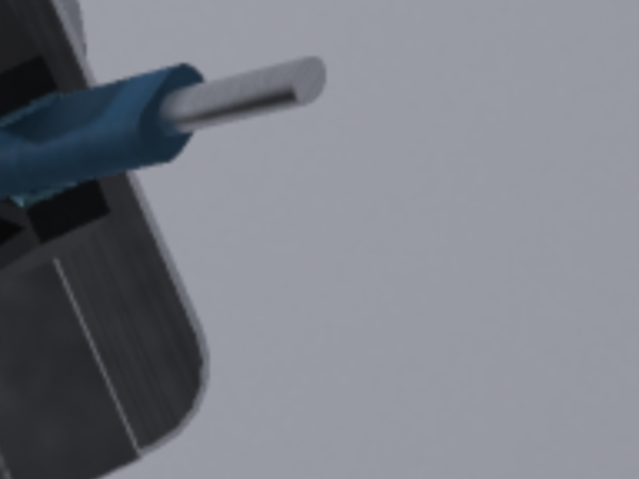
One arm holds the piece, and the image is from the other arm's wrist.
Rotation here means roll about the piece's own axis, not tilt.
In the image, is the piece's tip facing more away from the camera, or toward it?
Toward

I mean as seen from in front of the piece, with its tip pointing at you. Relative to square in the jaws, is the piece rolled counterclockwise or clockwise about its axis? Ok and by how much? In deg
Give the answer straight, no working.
19° counterclockwise
